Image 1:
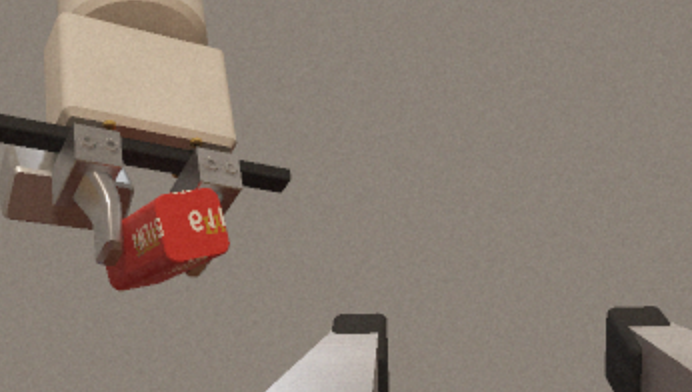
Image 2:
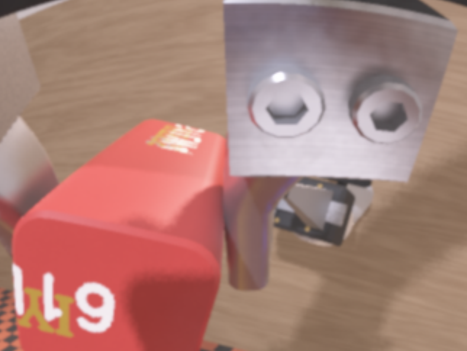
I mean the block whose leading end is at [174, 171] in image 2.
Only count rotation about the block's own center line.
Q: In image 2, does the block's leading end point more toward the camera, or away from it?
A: away

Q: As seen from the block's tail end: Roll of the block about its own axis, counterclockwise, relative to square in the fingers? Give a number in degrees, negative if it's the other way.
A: -18

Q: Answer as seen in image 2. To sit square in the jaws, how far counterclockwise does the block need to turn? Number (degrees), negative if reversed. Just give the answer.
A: 18

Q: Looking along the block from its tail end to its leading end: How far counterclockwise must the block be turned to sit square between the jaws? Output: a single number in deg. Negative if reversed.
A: 18
